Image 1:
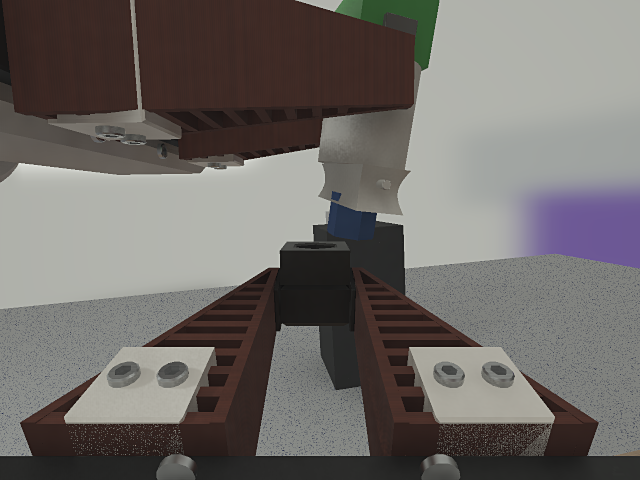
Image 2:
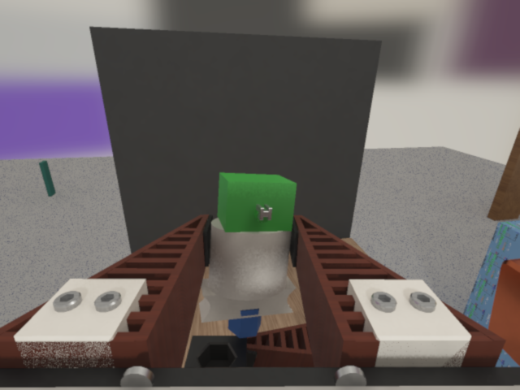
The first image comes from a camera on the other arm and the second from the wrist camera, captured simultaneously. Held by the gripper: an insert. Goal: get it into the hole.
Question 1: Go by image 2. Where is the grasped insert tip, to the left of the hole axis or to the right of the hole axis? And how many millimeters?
12 mm right

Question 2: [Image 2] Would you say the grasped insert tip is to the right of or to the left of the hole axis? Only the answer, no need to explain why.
Right

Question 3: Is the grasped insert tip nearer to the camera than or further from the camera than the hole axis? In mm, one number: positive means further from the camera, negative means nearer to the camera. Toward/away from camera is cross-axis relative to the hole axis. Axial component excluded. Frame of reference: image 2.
9

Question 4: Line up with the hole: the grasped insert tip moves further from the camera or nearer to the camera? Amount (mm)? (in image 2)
9 mm nearer

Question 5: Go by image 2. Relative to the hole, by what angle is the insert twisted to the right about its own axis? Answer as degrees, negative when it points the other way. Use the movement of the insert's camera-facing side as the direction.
15

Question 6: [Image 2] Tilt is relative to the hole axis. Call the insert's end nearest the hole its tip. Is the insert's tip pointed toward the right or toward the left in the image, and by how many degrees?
Toward the left, 5°

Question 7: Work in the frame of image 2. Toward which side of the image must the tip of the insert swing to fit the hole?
Right

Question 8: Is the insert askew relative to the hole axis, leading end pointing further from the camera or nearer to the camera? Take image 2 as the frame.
Nearer

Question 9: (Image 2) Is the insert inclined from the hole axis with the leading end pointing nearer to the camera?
Yes
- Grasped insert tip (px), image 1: (349, 235)
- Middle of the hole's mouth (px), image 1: (315, 245)
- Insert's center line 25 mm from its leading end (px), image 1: (361, 151)
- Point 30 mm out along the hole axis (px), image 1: (315, 153)
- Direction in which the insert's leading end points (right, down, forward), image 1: [-0.13, 0.98, 0.18]
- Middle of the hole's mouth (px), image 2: (216, 356)
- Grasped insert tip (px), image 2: (244, 327)
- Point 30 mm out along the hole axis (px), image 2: (213, 293)
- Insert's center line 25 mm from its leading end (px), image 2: (248, 273)
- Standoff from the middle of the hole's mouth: 4 mm
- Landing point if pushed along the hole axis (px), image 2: (244, 335)
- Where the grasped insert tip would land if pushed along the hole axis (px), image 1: (349, 250)
